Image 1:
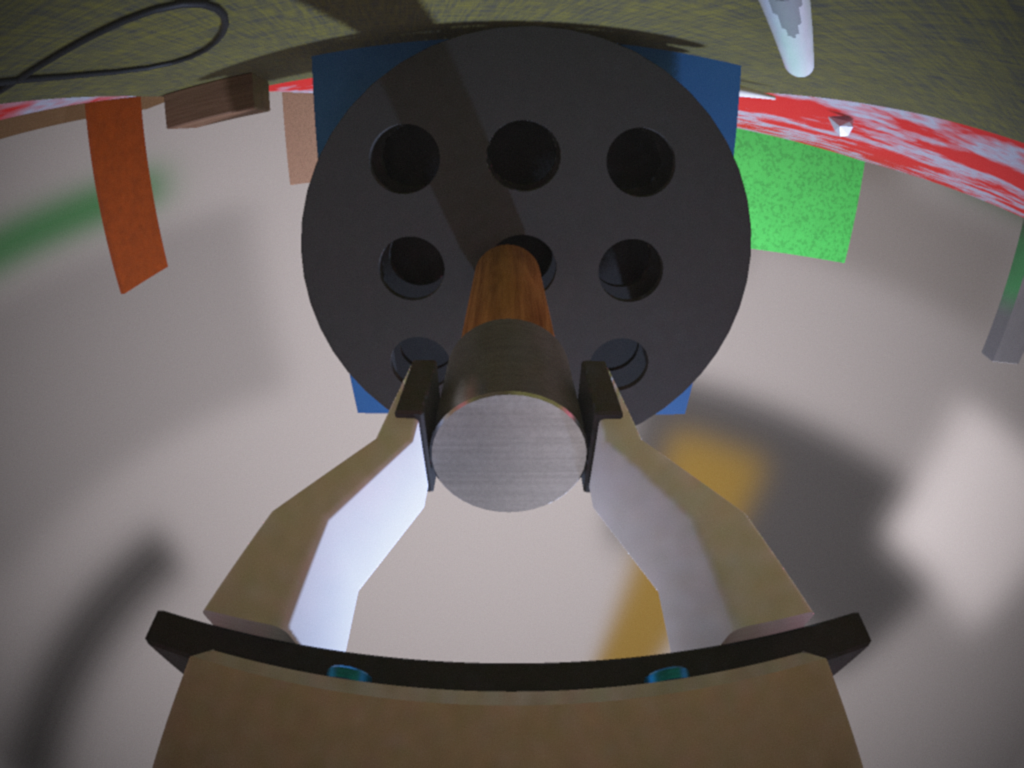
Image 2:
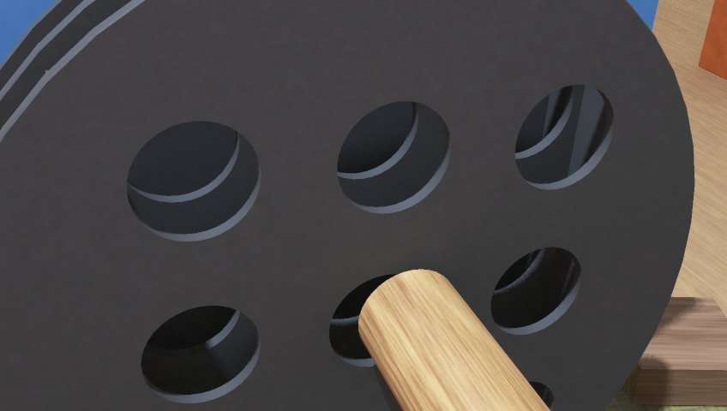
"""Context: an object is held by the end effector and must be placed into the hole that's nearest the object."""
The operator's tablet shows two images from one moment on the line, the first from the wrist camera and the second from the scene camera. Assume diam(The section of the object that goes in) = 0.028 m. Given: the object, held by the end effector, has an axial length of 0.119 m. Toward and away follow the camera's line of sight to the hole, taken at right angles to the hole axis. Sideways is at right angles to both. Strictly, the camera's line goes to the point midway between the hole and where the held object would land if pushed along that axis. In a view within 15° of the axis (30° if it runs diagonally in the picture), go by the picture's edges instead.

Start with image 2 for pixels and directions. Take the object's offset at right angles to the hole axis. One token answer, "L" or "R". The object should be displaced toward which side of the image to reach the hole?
L

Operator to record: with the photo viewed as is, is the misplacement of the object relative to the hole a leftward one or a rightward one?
Rightward

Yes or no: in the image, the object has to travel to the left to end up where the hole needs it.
Yes
